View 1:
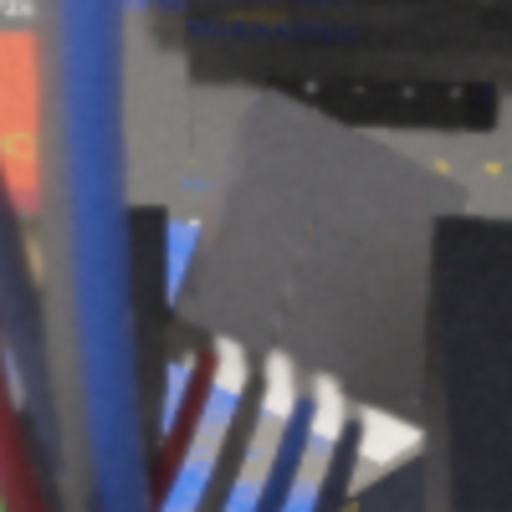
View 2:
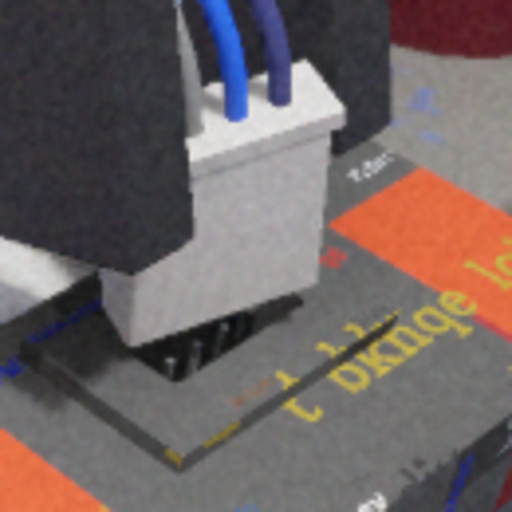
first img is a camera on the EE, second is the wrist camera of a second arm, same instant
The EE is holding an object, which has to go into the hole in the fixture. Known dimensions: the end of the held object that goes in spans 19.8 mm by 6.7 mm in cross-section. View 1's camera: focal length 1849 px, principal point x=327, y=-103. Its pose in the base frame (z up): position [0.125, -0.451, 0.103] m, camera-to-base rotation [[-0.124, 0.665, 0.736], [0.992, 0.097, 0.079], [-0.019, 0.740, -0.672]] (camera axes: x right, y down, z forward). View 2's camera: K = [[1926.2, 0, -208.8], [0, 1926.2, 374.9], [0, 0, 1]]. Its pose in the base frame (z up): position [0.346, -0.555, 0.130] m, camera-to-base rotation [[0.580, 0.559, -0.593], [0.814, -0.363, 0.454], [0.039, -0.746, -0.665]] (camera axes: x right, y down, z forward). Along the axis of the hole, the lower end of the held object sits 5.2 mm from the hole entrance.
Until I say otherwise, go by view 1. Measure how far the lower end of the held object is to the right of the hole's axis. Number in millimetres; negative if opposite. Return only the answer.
-2.5
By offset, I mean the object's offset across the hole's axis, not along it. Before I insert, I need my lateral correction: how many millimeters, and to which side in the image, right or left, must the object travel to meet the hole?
2.5 mm, right
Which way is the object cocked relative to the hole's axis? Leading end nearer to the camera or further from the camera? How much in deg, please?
1° further
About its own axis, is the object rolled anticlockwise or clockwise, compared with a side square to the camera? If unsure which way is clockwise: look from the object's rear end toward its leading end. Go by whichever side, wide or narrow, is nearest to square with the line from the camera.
Clockwise
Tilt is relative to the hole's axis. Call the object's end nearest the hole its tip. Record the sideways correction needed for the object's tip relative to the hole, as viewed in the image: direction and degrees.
Left, 14°
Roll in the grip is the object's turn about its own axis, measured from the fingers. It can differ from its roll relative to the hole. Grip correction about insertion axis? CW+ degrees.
-24°
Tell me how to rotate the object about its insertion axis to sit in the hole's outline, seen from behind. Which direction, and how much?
Counterclockwise, 24 degrees
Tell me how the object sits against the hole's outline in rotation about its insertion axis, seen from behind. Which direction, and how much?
Clockwise, 24 degrees
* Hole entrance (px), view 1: x=383, y=104
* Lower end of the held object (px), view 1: x=354, y=154
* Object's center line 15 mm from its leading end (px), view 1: x=308, y=305
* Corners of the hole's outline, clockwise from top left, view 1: x=265, y=75, x=505, y=83, x=497, y=132, x=265, y=125
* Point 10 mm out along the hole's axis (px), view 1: x=383, y=203
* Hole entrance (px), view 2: x=214, y=323
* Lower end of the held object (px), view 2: x=208, y=293
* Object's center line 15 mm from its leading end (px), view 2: x=212, y=184
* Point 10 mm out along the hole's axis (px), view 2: x=233, y=243
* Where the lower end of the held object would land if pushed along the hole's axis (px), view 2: x=199, y=334
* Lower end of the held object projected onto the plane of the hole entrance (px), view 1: x=355, y=104
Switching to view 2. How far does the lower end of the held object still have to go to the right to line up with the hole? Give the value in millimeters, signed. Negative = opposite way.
1.2
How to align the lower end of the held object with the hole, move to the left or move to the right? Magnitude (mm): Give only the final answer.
1.2 mm right
